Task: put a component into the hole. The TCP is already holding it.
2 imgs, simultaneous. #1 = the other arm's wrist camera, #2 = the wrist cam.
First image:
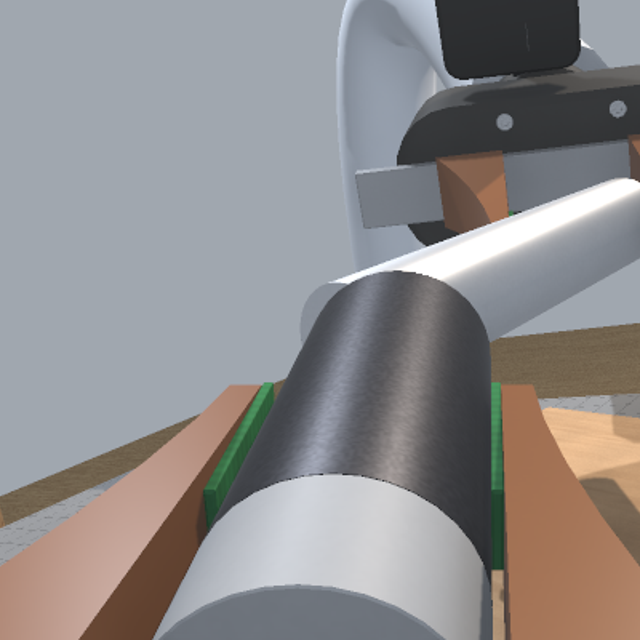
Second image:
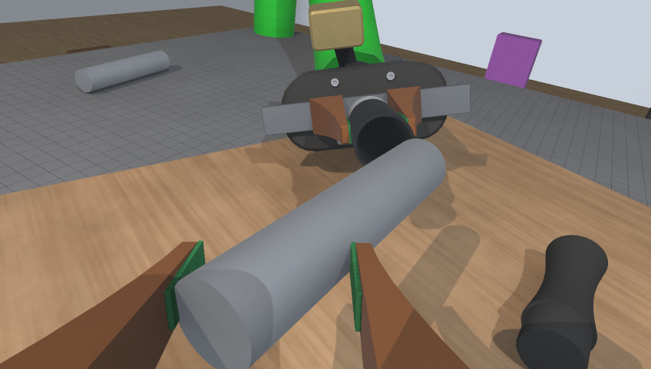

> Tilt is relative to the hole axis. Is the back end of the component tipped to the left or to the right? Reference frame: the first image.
right
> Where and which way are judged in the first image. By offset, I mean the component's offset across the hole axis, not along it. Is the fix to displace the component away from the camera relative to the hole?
No
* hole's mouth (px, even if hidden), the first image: [400, 356]
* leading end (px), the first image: [347, 346]
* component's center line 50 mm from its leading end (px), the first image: [515, 269]
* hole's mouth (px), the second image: [384, 143]
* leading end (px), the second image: [418, 165]
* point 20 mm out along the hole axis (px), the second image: [391, 155]
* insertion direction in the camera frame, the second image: [0.01, -0.30, 0.95]
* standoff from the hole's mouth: 17.0 mm
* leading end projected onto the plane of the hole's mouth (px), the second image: [409, 154]
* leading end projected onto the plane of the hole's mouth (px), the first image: [329, 394]
